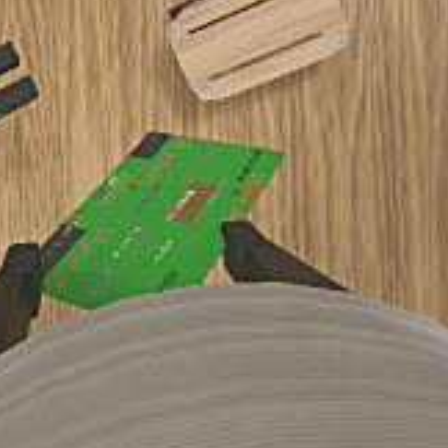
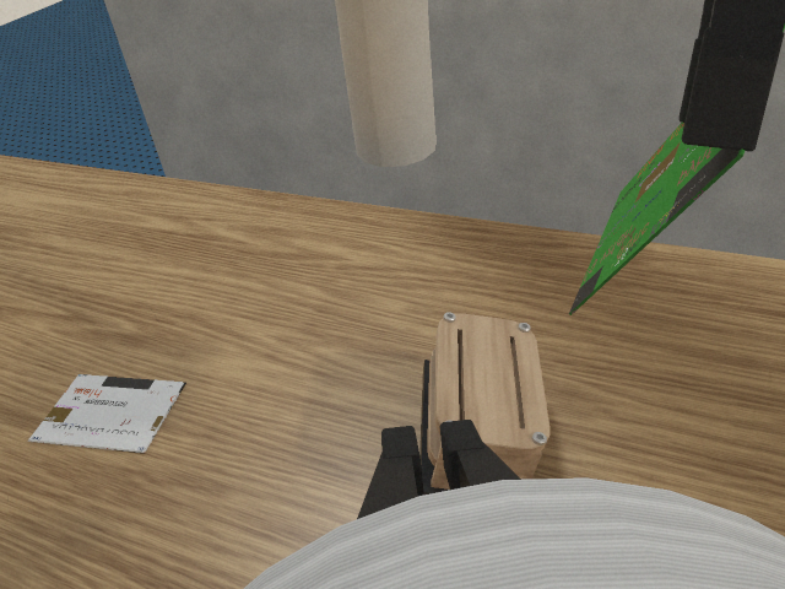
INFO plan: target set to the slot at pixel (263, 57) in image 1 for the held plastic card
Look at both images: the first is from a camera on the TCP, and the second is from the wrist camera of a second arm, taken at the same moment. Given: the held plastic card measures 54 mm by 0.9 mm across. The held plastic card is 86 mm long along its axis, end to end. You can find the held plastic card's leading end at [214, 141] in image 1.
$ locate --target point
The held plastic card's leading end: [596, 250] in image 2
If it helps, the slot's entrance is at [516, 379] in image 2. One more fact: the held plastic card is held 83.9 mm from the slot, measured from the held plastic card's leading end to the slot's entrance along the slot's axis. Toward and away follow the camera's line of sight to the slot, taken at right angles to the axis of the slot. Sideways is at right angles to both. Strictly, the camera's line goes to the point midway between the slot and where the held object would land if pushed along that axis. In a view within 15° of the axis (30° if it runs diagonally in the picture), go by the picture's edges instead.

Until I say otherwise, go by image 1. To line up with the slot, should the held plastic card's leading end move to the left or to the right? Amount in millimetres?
16.5 mm right
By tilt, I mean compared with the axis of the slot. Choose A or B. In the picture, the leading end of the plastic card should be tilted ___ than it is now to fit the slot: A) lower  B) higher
A
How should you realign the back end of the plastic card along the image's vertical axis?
Tilt it up
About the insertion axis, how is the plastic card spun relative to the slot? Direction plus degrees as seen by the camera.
CW 19.5°
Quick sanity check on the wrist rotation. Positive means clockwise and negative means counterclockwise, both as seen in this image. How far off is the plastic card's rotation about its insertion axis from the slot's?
19.5°
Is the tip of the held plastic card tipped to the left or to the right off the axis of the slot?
right
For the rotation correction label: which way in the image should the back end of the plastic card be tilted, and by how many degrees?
Right, 20.6°
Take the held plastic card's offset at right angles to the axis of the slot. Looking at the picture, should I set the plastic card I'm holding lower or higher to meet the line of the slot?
higher
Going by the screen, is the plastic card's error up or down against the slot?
The error is down on the screen.
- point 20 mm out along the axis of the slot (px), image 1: [263, 66]
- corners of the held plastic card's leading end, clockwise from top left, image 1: [154, 131], [282, 150], [283, 153], [154, 133]
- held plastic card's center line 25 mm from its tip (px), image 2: [633, 212]
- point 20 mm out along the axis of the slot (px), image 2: [528, 345]
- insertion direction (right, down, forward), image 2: [-0.13, 0.77, 0.62]
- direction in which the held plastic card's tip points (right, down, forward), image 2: [-0.18, 0.41, 0.90]
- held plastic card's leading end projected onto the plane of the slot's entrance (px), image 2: [532, 417]
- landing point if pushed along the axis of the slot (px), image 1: [226, 83]
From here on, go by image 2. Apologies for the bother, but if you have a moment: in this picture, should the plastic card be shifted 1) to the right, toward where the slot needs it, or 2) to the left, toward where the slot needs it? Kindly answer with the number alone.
2
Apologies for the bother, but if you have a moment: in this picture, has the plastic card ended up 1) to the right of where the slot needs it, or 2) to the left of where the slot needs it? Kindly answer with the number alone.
1
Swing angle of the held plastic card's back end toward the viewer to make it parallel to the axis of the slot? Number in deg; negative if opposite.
-23.3
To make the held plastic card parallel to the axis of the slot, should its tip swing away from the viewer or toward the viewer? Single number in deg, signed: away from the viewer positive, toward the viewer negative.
-23.3
